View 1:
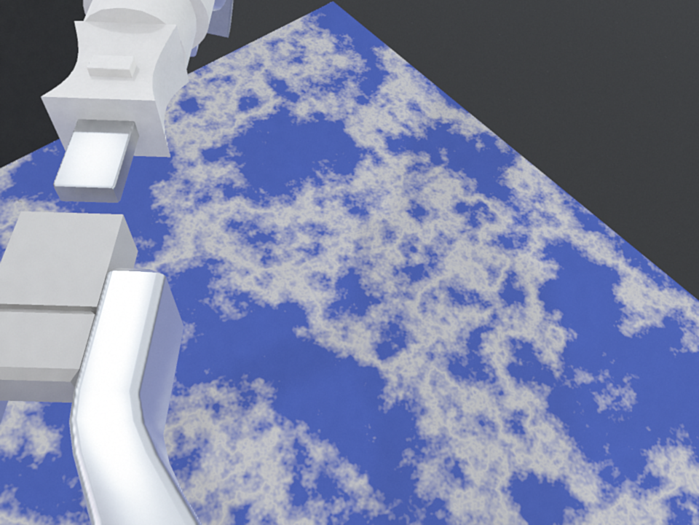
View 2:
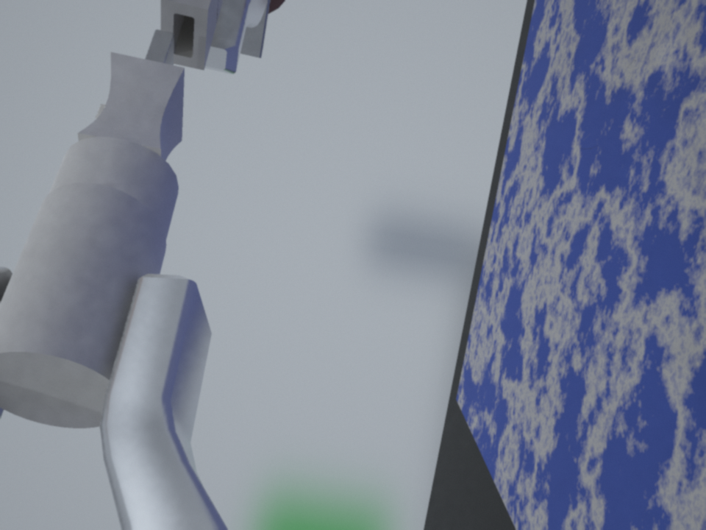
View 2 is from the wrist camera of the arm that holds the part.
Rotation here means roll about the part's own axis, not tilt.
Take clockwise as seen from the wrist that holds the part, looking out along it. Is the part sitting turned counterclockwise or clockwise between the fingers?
clockwise
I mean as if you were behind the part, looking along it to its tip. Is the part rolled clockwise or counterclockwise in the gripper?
clockwise
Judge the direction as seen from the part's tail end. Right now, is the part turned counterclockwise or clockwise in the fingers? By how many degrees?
clockwise, 12°
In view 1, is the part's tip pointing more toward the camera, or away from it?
toward
